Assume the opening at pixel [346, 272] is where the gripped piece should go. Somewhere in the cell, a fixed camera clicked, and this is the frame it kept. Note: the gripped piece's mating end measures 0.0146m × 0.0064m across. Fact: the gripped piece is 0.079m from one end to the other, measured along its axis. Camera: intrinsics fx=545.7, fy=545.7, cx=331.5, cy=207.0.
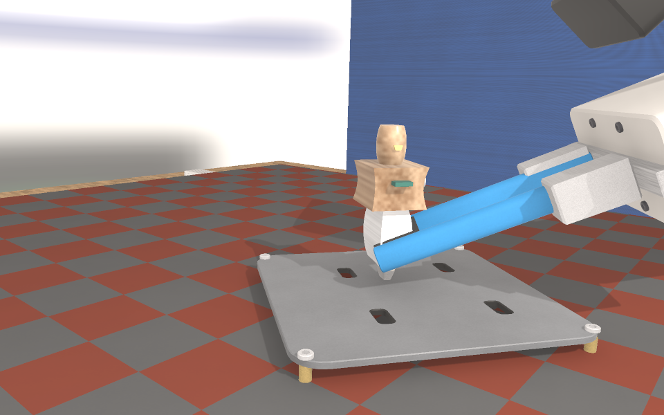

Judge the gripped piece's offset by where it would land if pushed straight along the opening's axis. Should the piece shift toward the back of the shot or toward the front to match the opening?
Toward the back
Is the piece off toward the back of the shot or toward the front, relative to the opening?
Toward the front
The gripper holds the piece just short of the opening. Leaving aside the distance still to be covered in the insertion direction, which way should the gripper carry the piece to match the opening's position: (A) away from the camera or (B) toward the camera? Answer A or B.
A
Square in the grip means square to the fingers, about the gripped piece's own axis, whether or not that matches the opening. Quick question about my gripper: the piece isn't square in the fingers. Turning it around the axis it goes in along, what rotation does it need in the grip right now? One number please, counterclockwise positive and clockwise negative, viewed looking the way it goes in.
-21°
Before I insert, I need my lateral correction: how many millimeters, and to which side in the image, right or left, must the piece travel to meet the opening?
20 mm, left
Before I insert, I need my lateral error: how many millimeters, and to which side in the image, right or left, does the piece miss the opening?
20 mm, right
